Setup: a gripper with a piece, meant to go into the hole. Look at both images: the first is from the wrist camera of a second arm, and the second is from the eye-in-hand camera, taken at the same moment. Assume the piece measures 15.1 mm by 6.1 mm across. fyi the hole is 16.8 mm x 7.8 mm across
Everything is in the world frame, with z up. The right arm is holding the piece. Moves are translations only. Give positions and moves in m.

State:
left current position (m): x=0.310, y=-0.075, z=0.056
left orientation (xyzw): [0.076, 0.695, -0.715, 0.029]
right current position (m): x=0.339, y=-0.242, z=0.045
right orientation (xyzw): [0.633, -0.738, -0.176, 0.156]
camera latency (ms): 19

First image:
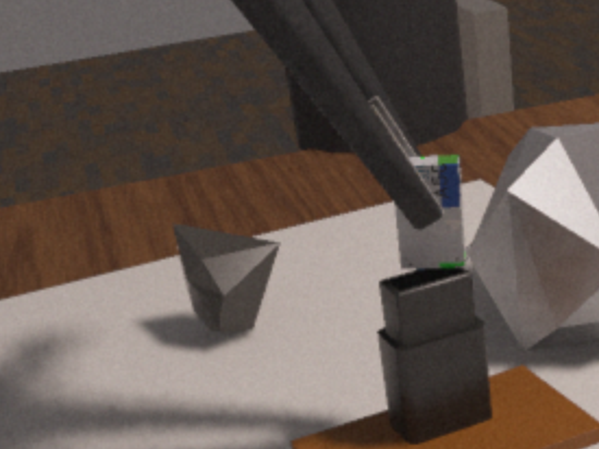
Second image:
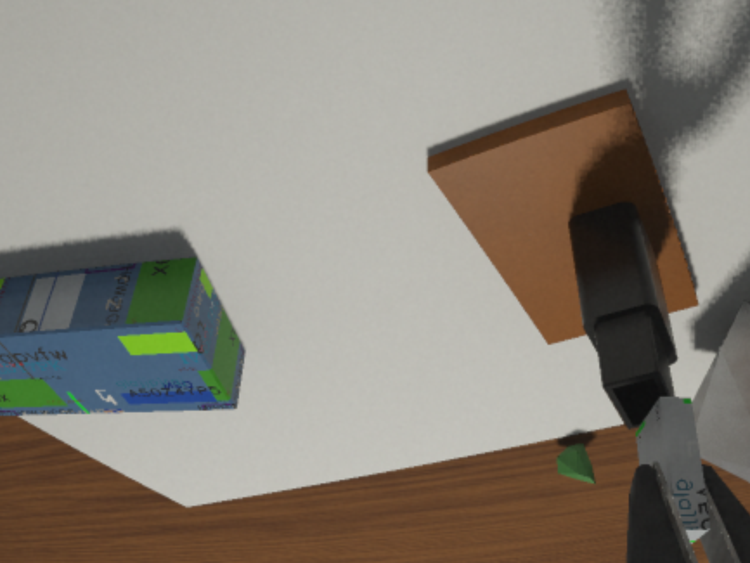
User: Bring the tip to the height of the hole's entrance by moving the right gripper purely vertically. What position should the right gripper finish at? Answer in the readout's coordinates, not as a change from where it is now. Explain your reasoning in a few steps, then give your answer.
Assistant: Now at x=0.339, y=-0.242, z=0.045
Move by x=0.000, y=0.000, z=-0.001
x: 0.339 + 0.000 = 0.339
y: -0.242 + 0.000 = -0.242
z: 0.045 - 0.001 = 0.044
Answer: x=0.339, y=-0.242, z=0.044
